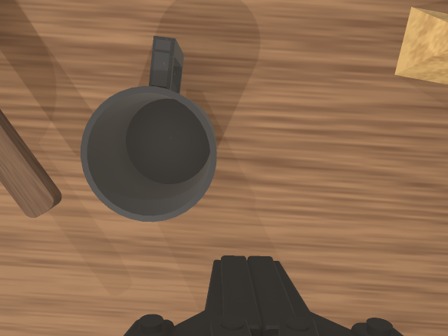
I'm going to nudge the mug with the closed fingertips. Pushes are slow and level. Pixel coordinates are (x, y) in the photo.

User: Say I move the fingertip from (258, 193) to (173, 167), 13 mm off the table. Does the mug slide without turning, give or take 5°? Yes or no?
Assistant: No
